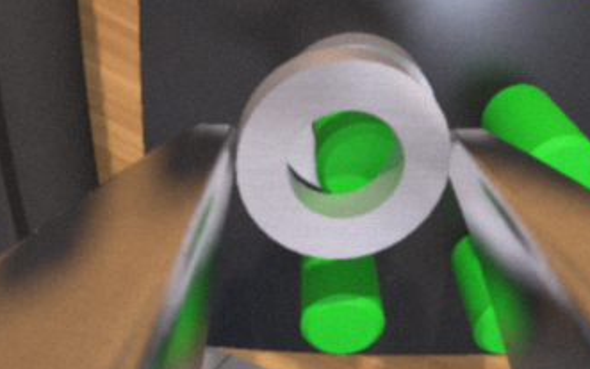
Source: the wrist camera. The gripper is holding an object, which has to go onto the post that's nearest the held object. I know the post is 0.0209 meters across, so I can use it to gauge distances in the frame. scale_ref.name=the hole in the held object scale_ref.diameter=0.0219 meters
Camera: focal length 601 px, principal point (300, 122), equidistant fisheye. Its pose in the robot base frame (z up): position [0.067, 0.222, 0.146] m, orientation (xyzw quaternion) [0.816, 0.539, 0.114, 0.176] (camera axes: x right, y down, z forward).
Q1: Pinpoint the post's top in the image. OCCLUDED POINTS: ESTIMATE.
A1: (365, 172)

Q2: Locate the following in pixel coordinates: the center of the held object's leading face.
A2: (338, 145)

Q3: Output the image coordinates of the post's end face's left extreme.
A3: (324, 178)

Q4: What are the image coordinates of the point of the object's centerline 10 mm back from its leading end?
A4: (346, 166)

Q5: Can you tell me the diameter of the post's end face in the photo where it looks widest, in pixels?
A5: 83 px

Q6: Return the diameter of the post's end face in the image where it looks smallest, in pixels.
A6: 72 px

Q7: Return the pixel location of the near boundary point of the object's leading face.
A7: (321, 48)

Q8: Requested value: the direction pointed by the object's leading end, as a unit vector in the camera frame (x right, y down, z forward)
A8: [-0.09, -0.35, 0.93]

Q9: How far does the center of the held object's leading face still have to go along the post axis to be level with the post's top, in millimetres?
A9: 2.4 mm

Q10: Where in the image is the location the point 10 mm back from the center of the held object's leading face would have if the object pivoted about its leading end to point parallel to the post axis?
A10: (341, 169)

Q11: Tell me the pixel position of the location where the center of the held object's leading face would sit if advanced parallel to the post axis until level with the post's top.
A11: (337, 140)

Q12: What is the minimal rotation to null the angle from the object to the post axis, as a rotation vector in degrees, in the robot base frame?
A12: [6, 1, 0]

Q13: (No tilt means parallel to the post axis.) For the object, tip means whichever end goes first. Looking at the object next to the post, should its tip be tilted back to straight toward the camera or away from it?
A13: Its tip should be tilted back toward the camera.

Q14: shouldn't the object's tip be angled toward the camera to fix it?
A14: yes

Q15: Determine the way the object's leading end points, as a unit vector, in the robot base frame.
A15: [0.02, -0.11, -0.99]

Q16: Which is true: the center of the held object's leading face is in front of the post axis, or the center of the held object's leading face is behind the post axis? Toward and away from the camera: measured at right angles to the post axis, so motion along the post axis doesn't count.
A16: In front

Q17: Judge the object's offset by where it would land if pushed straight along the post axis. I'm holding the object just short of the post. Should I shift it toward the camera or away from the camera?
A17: I should shift it away from the camera.

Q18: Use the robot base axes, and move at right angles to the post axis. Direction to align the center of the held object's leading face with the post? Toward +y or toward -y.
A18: +y

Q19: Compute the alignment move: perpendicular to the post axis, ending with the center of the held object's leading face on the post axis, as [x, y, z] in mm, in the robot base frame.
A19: [9.1, 2.6, 0.0]

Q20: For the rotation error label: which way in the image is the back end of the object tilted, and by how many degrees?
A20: Right, 5.9°

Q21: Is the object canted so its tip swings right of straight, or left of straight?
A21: Left
